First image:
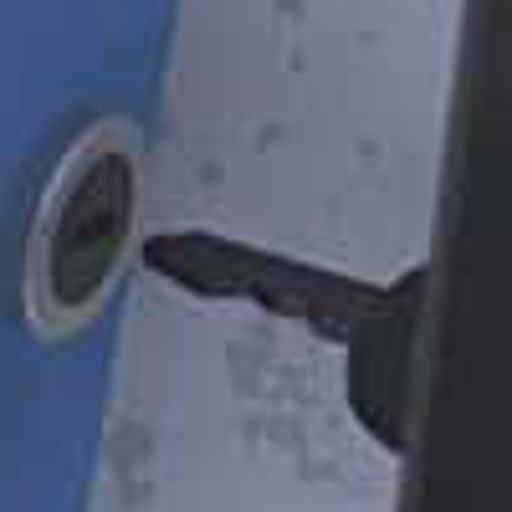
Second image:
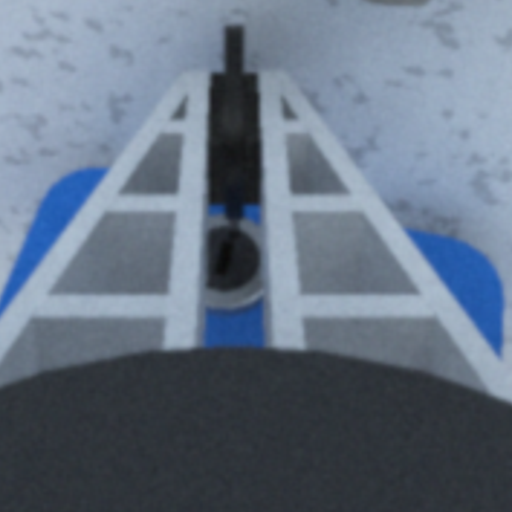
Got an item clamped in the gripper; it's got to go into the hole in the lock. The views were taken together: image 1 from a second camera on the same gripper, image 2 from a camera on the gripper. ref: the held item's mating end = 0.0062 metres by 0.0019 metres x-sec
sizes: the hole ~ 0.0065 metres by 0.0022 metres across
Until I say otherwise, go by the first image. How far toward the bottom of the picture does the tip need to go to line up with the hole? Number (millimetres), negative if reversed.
-0.1
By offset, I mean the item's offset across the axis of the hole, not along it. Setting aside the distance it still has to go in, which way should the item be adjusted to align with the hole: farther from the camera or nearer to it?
Nearer
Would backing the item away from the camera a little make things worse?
Yes
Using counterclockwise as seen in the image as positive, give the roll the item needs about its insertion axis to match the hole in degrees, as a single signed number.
-13
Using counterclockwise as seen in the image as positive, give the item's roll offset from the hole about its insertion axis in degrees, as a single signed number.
13
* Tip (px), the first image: (147, 248)
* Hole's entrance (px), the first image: (93, 229)
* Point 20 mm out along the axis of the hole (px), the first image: (334, 305)
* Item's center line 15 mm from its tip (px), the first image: (326, 304)
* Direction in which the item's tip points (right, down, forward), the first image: [-0.94, -0.25, 0.24]
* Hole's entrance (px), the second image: (224, 258)
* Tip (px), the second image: (234, 235)
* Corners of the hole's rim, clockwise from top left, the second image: (222, 239), (235, 242), (226, 276), (213, 274)
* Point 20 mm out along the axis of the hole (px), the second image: (223, 191)
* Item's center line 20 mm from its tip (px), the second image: (234, 166)
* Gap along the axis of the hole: 3.5 mm
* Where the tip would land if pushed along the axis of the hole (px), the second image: (234, 246)
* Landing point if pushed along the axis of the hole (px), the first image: (107, 235)
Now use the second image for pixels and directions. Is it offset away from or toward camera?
Away
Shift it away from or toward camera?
Toward
